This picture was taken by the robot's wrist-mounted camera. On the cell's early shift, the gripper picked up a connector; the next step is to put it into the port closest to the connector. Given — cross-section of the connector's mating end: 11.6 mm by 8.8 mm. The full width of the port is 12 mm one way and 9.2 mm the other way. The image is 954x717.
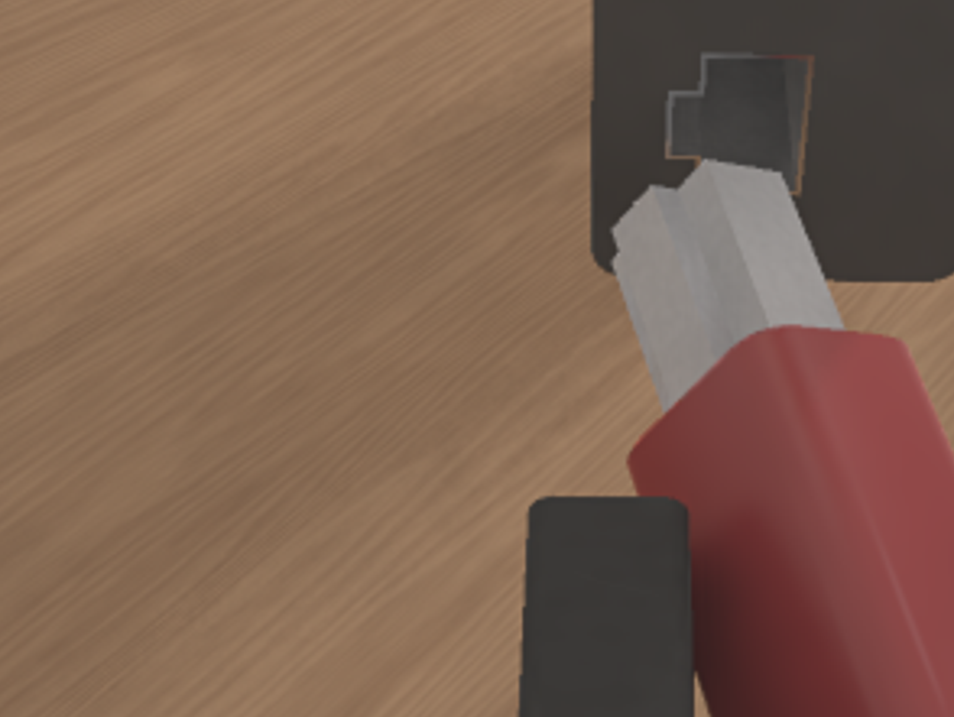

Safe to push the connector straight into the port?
Not yet. Swing the connector's rear end 15 degrees to the left and 16 degrees nearer to the camera, pivoting on its tip. Roll it 31 degrees anticlockwise, as seen from its rear end. Shift the connector 4.4 mm to the right and 1.3 mm nearer to the camera. Then slide it straight in.
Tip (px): (694, 214)
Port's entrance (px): (752, 126)
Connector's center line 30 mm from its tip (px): (842, 608)
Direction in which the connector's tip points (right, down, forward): [-0.28, -0.80, 0.53]
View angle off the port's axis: 39 degrees
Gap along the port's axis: 7.7 mm
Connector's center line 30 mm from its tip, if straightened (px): (706, 561)
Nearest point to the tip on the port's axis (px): (757, 197)
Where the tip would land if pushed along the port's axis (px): (691, 143)
